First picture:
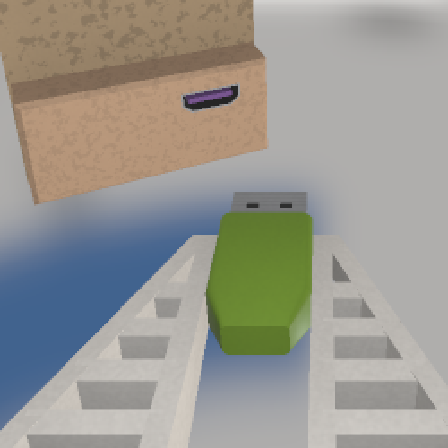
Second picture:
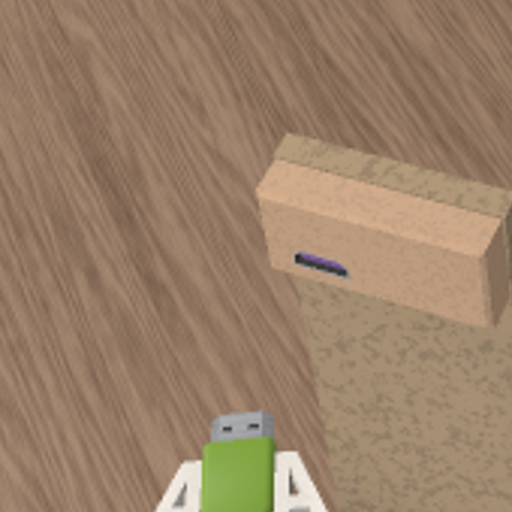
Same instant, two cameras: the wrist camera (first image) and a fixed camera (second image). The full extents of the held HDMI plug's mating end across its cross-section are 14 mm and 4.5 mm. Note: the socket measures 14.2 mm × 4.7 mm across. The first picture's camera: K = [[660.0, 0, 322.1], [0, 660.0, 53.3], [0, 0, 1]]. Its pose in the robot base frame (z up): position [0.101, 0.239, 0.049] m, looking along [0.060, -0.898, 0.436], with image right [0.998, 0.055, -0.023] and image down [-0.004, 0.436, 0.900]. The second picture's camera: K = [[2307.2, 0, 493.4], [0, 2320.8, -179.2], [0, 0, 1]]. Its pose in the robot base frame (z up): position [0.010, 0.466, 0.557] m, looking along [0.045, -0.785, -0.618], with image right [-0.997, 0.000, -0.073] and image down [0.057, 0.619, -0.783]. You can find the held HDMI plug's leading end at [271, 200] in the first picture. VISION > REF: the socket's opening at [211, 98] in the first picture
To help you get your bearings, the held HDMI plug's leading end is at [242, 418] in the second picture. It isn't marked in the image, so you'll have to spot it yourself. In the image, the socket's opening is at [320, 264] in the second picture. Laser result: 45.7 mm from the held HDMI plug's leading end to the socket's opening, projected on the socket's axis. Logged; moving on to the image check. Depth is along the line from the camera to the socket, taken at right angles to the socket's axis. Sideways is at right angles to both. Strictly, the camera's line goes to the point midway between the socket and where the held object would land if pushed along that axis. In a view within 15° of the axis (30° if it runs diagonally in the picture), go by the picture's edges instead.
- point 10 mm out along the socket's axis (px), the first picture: [224, 117]
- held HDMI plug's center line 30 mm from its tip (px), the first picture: [257, 324]
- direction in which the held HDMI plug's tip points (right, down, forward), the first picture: [0.00, -0.42, 0.91]
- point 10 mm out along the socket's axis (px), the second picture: [302, 294]
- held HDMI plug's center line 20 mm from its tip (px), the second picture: [240, 493]
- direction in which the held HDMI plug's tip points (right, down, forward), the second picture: [-0.06, -0.63, 0.78]
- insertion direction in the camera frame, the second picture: [0.38, -0.59, 0.71]
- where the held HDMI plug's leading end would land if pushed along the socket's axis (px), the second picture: [329, 271]
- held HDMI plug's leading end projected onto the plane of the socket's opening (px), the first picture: [202, 94]
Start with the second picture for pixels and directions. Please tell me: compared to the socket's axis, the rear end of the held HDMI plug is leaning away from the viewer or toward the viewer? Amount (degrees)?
toward, 11°
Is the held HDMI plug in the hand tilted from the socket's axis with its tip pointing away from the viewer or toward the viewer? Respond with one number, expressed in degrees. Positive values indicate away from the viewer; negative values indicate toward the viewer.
11
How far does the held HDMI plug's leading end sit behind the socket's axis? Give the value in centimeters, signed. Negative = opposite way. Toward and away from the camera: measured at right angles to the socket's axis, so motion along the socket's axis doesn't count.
0.07
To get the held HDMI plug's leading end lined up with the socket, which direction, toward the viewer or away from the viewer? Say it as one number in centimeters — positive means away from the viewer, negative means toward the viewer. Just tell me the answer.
-0.07
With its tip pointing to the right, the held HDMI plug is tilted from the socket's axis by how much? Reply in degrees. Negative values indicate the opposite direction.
-23
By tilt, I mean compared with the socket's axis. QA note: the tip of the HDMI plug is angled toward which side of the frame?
Left
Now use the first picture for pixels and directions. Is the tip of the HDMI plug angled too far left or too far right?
Too far right
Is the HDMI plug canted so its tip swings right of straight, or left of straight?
Right
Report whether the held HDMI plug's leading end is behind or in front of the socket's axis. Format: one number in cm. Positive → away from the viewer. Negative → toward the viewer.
-0.25
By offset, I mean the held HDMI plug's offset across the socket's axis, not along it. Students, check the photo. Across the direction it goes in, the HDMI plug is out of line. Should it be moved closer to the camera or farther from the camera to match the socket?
Farther
